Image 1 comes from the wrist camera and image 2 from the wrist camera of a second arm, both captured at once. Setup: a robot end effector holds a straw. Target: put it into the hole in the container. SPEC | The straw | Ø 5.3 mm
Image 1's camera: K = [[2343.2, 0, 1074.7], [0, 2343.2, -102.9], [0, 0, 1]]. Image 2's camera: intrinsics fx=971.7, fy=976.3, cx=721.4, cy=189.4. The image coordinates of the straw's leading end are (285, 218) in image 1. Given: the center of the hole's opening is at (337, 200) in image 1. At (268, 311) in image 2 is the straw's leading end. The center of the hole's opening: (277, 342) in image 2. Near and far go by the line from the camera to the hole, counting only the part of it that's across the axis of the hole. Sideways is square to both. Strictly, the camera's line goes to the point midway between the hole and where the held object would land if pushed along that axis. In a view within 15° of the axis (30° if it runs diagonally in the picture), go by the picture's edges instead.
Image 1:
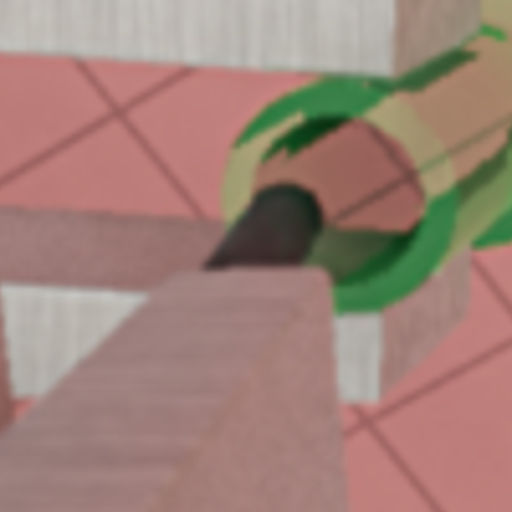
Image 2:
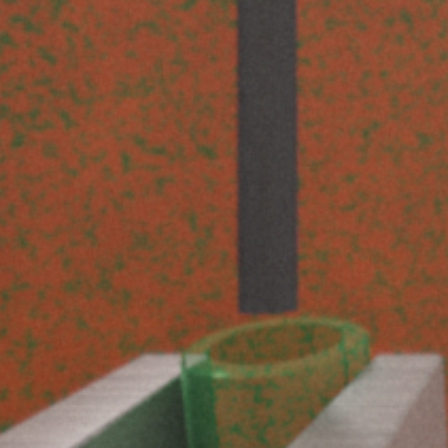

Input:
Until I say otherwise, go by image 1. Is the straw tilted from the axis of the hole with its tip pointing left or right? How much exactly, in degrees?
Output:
11° left

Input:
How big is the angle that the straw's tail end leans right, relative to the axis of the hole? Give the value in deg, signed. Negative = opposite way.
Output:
11

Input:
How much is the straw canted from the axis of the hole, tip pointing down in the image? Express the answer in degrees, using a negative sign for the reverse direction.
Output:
0

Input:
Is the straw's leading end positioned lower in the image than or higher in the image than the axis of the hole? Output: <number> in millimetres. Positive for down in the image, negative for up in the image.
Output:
0.4
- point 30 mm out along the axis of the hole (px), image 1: (169, 314)
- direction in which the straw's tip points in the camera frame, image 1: [-0.19, -0.09, 0.98]
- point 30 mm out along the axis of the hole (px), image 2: (250, 32)
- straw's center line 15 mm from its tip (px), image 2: (267, 153)
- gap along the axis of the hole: 3.9 mm
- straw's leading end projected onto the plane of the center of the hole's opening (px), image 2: (271, 350)
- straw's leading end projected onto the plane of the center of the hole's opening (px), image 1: (304, 206)

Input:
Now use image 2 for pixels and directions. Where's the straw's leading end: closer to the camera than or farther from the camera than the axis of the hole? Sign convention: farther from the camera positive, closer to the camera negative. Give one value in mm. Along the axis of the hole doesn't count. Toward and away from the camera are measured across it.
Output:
-2.4

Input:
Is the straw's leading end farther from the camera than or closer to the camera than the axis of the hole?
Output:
closer
